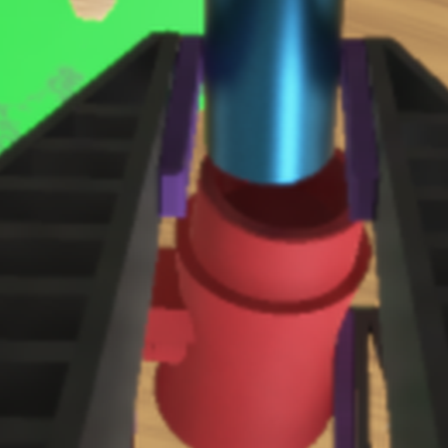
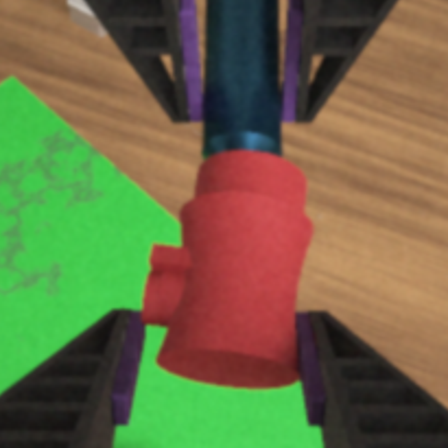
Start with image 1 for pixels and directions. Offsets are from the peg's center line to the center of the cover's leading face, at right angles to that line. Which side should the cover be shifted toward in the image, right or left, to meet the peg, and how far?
Left, 2 mm
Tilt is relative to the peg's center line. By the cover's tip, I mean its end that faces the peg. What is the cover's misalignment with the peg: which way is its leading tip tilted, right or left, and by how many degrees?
Right, 7 degrees
